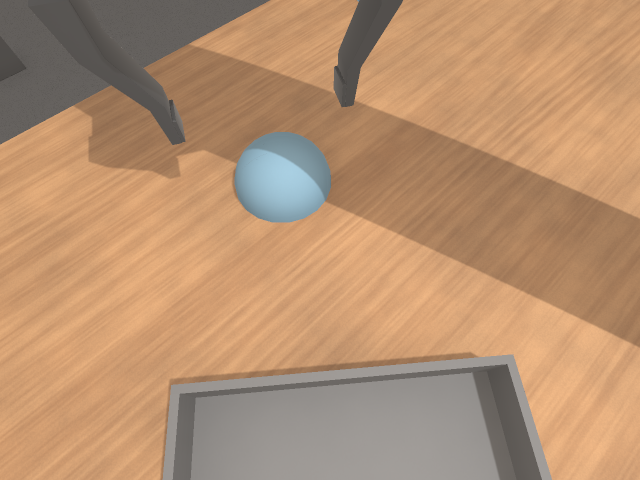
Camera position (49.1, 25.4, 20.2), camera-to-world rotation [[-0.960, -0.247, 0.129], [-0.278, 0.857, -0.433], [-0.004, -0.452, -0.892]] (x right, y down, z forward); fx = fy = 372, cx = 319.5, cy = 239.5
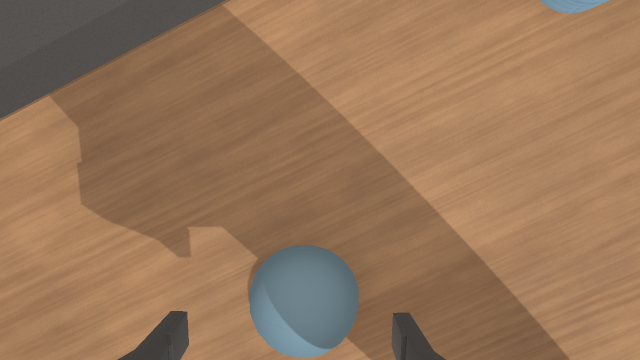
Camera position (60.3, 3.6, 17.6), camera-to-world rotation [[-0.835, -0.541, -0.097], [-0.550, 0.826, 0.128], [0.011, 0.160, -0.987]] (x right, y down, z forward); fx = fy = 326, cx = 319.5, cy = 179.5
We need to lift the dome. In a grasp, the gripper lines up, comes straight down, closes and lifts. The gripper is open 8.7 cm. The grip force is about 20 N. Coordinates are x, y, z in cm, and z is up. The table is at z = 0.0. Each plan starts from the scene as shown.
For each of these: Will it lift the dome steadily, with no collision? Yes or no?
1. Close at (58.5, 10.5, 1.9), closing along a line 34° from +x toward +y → No
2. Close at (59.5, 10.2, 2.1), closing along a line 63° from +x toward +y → No
